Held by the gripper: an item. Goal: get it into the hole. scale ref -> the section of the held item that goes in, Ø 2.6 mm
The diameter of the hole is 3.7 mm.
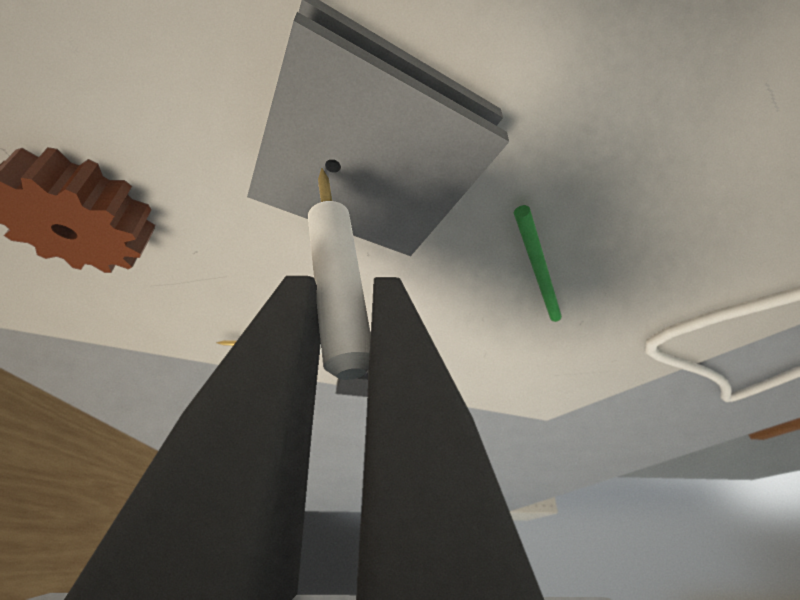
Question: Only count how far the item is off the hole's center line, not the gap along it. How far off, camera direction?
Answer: 1 mm too far from the camera.
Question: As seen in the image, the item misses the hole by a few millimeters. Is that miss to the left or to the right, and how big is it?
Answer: To the left, 2 mm
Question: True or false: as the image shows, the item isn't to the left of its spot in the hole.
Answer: False
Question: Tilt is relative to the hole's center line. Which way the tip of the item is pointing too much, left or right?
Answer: It points too much to the left.
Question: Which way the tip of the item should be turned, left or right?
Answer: It should be turned to the right.
